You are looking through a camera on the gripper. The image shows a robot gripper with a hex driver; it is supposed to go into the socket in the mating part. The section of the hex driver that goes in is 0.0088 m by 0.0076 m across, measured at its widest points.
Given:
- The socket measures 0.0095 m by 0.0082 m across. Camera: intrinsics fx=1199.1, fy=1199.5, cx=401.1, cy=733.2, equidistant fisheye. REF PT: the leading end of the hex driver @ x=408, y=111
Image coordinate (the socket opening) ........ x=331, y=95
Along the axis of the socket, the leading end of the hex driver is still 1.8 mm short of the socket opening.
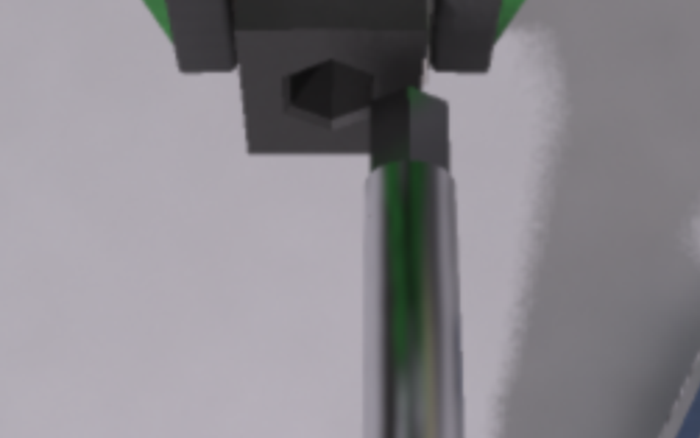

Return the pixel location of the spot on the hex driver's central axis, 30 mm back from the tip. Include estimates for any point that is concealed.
x=412, y=368
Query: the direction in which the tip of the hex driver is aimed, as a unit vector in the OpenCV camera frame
[-0.01, -0.98, 0.20]
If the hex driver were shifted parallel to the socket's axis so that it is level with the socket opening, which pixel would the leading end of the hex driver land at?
x=408, y=98
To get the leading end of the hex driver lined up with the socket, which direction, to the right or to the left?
Left
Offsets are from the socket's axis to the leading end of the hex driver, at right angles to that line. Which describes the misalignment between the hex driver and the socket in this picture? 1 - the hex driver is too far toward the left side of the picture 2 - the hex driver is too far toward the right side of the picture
2
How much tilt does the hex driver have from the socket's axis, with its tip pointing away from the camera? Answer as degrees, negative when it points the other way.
0.0
